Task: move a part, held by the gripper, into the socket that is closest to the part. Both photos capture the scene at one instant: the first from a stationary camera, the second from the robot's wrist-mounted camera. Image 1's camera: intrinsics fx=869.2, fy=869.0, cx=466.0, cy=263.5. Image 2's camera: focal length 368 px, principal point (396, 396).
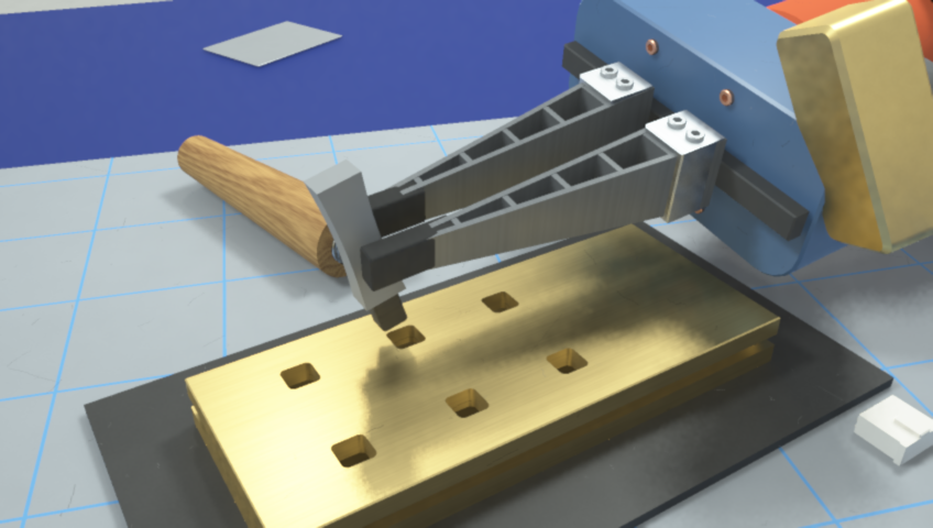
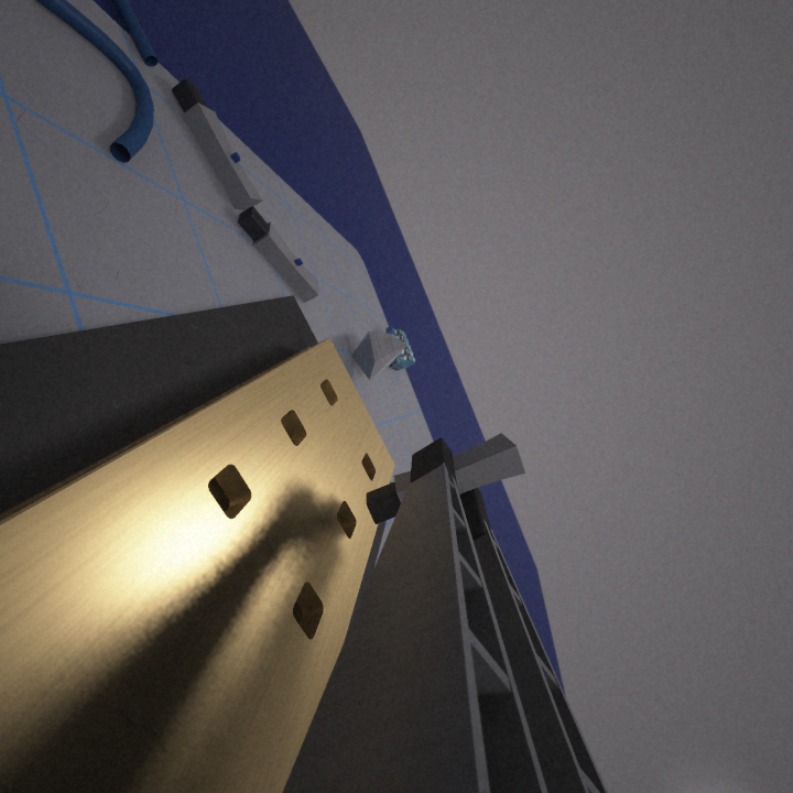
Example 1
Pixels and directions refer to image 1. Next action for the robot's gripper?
Tilt the part's rear end 15° to the right and 3° away from the viewer, pivoting on its tip. Shift the part 4.1 mm to the right and 0.6 mm away from the viewer. Then guide it straight in.
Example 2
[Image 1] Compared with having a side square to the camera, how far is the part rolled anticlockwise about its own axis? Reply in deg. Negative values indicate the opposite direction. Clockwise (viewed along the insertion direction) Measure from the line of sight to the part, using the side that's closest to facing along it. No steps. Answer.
13
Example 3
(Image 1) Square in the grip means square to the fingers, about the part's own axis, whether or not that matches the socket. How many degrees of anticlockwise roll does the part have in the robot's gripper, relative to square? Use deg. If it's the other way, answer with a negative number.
1
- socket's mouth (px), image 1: (405, 336)
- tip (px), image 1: (390, 319)
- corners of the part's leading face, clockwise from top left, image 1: (373, 319), (396, 306), (408, 318), (384, 332)
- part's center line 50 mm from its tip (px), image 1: (332, 177)
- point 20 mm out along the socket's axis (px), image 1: (402, 280)
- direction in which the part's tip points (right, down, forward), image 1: [0.25, 0.78, 0.58]
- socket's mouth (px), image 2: (347, 519)
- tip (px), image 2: (370, 508)
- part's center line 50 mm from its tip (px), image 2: (512, 452)
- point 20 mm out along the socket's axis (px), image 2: (402, 501)
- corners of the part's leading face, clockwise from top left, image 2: (366, 492), (375, 512), (375, 525), (366, 504)
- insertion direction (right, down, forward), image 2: [-0.89, 0.36, 0.26]
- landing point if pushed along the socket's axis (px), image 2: (351, 514)
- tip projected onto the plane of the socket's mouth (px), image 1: (392, 338)
